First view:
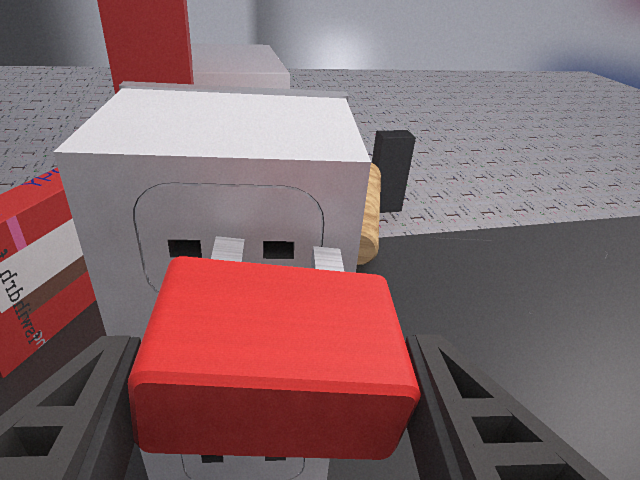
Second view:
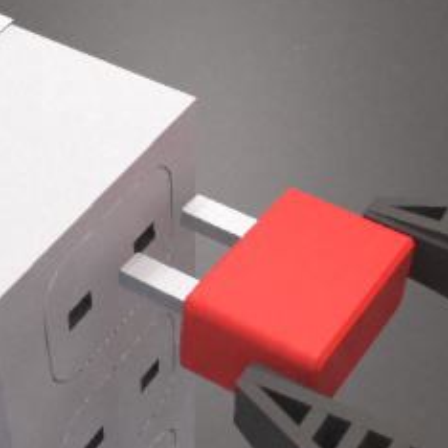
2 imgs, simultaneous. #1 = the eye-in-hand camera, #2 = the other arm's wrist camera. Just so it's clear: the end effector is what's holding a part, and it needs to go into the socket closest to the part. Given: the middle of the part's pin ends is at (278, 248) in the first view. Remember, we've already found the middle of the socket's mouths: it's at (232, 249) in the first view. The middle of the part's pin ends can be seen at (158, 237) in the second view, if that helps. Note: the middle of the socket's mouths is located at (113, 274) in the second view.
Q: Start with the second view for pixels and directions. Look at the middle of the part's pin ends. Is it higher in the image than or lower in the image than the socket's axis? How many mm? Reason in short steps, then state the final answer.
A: Tip at (158, 237), socket at (113, 274)
Gap along the axis ≈ 3.5 mm
Pushed straight in, it lands at (143, 230)
Its miss has a component of 52.7 px toward the top of the picture
Scale that way ≈ 5.04 px/mm
Offset = 52.7 / 5.04 = 10.5 mm
Answer: Higher, 10.5 mm
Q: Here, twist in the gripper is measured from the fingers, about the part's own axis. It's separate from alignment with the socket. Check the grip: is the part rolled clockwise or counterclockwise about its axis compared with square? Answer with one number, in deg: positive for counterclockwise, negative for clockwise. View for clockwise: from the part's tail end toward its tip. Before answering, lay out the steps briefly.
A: Across its tip, its midline runs from (117, 276) to (195, 201)
Square in the fingers, that would run from (117, 282) to (195, 195)
So it's rolled about 6° clockwise
Answer: -6
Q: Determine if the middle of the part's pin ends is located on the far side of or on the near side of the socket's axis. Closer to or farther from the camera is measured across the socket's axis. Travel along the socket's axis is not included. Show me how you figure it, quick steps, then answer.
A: The second view: tip at (158, 237), socket at (113, 274)
The first view: tip at (278, 248), socket at (232, 249)
Let g be the gap along the axis, d the offset away from the second view's camera, and s the offset downward in the second view
s ≈ -10.5 mm
In the second view it looks 4.8 mm out along the axis: 0.91 g + 0.41 d + 0.01 s = 4.8
In the first view it looks 10.3 mm across the axis (right is positive): 0.73 d - 0.68 s = 10.3
Solving: g = 3.4 mm, d = 4.3 mm
Answer: Far side
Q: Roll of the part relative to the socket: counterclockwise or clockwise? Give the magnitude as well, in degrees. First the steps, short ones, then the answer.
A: Across its tip, its midline runs from (117, 276) to (195, 201)
Matched to the socket, that would run from (117, 282) to (195, 195)
So it's rolled about 6° clockwise
Answer: Clockwise, 6°
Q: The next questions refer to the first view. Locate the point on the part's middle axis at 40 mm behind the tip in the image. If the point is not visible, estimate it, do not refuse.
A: (276, 395)
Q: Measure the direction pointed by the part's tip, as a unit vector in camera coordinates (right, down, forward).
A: [-0.07, -0.57, 0.82]
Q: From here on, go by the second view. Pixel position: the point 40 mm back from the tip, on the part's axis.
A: (338, 320)
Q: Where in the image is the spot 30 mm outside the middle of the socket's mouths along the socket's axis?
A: (245, 338)
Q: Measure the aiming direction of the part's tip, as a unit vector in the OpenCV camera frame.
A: [-0.83, -0.38, 0.41]
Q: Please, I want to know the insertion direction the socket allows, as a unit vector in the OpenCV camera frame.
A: [-0.83, -0.38, 0.41]
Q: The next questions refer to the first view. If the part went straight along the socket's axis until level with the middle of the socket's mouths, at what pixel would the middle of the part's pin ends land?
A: (278, 240)
